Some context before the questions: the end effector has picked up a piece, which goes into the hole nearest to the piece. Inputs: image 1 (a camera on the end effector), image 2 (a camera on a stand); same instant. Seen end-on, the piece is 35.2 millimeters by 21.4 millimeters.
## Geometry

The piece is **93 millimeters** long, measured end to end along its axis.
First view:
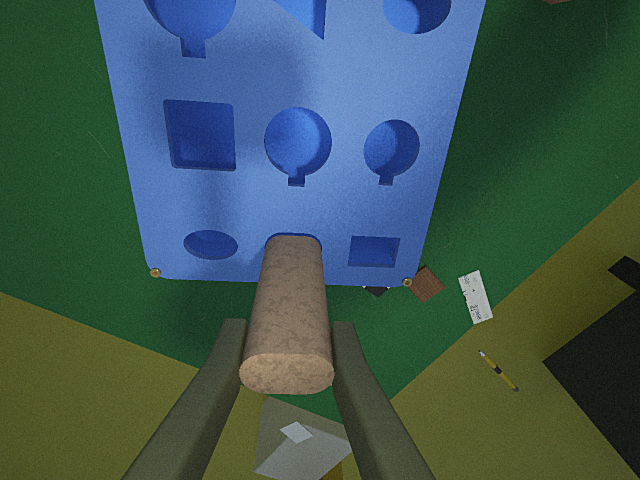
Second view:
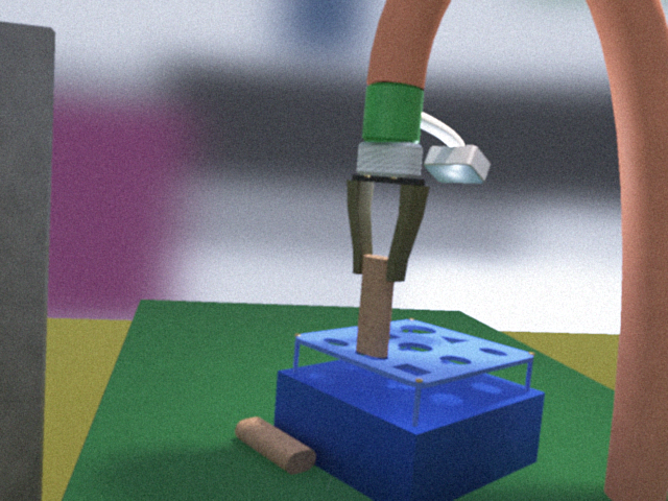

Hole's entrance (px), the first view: (293, 248)
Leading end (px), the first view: (293, 251)
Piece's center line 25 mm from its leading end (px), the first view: (292, 273)
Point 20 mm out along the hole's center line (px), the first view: (292, 265)
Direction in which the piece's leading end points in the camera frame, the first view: [-0.03, -0.46, 0.89]
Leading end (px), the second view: (371, 352)
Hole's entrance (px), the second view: (371, 355)
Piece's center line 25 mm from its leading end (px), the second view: (373, 327)
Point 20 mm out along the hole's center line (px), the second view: (373, 334)
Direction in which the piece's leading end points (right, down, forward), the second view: [-0.08, 0.99, 0.11]
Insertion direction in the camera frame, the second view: [-0.08, 0.99, 0.11]
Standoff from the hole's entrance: 2.4 mm
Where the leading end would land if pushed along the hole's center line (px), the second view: (371, 355)
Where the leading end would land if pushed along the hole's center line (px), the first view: (293, 249)
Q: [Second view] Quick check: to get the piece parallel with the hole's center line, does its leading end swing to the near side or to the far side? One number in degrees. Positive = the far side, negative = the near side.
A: 0
